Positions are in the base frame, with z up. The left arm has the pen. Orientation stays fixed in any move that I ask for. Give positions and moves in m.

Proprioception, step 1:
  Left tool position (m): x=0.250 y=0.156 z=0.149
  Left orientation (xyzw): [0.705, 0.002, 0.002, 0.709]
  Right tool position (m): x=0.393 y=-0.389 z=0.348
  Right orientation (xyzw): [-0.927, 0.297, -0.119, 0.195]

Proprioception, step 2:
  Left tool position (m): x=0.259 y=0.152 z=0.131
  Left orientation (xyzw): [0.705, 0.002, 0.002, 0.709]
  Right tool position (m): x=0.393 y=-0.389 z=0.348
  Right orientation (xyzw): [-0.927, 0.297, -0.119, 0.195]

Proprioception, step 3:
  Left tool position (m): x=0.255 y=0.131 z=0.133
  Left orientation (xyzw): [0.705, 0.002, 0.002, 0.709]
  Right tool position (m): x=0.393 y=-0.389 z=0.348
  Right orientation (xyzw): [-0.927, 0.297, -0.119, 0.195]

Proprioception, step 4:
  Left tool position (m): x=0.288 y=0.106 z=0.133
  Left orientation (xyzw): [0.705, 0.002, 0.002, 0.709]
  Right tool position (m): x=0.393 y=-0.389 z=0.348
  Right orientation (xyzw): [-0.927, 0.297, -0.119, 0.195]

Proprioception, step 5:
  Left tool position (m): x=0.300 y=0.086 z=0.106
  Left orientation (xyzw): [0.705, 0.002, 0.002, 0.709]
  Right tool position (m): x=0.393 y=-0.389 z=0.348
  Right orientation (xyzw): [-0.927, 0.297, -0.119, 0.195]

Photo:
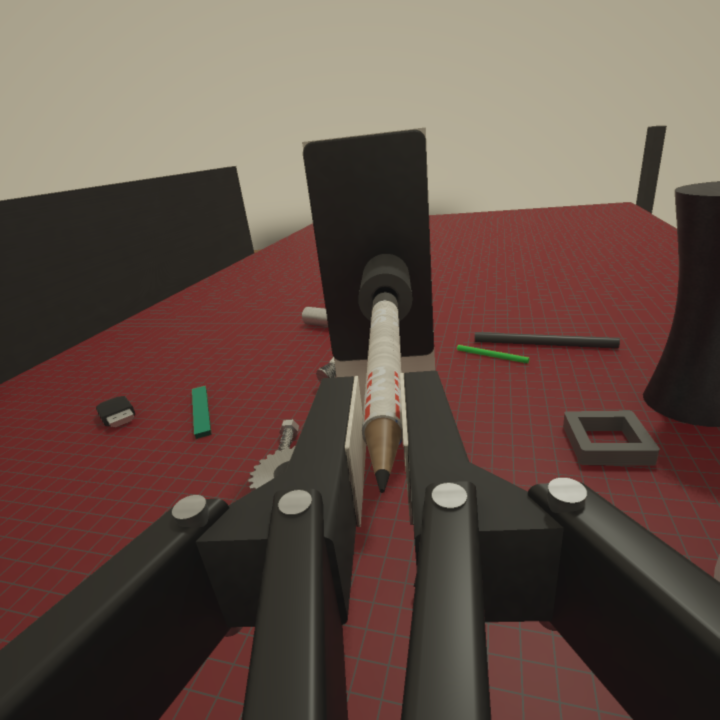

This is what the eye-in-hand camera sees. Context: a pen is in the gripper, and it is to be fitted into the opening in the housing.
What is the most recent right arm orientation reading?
[-0.927, 0.297, -0.119, 0.195]

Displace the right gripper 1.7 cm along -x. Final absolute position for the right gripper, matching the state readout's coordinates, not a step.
x=0.376 y=-0.389 z=0.348
